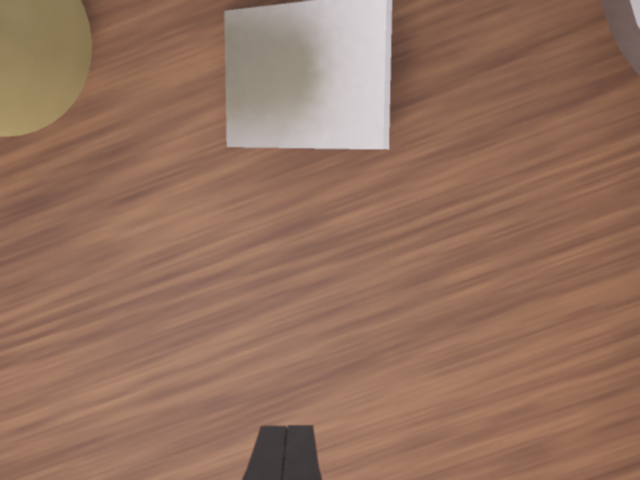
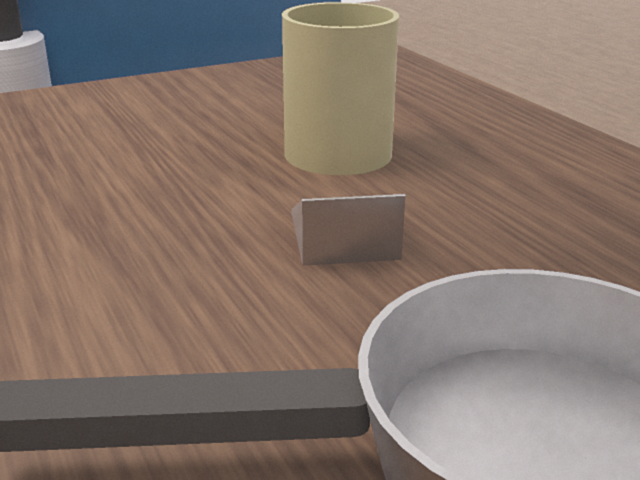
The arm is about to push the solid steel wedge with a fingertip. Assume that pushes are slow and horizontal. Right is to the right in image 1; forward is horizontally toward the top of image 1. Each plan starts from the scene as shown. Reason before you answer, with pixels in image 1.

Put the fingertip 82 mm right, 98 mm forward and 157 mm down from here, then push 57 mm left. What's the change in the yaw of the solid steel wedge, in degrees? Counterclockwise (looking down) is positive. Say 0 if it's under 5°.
Center of mass: [325, 78]
Path: [506, 32] to [365, 31]
Looking along the push, its line passes 19 mm right of the center of mass.
Pushing on the right turns it counterclockwise.
Answer: 12

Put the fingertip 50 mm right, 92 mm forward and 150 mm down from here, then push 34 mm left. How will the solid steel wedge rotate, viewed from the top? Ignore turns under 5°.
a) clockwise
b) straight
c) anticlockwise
Center of mass: [325, 78]
Path: [430, 45] to [343, 45]
Looking along the push, its line passes 12 mm right of the center of mass.
Pushing on the right turns it counterclockwise.
Answer: c
